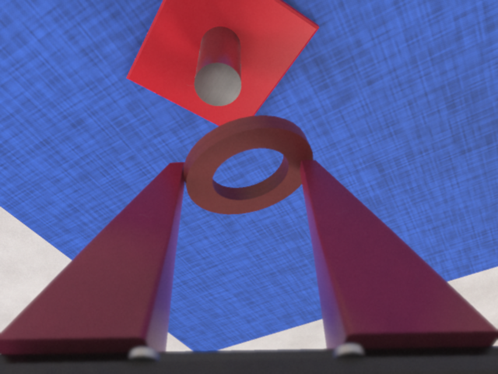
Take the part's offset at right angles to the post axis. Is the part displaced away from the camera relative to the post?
Yes

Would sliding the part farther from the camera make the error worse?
Yes

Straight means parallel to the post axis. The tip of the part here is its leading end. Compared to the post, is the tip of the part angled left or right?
Left.

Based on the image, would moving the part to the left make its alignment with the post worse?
No

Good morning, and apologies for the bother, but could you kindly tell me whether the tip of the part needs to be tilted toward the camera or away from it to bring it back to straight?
Away

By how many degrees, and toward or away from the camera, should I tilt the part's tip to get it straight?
11 degrees, away from the camera.

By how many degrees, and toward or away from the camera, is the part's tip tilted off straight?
11 degrees, toward the camera.
